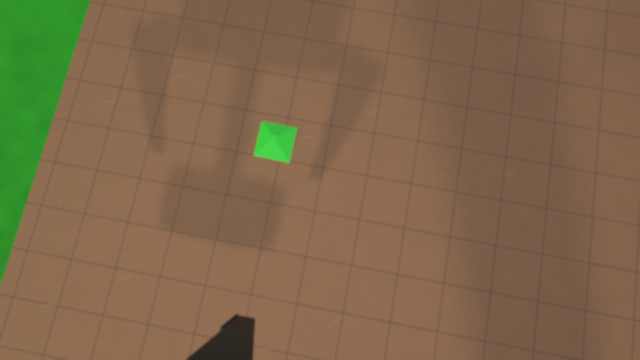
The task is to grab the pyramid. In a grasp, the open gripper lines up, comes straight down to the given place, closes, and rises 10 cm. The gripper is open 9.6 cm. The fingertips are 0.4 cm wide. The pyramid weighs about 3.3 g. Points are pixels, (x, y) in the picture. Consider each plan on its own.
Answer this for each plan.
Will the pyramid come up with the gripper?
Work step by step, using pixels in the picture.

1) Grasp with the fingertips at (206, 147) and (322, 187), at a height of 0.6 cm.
Way in: clear.
Between the pads: nothing. They close 1.3 cm to the side of it.
Answer: No.

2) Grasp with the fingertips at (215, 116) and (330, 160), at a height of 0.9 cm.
Way in: clear.
The fingers overlap it by 0.2 cm from their tips.
They meet a corner or a slope.
That's too steep for friction to hold.
Answer: No.
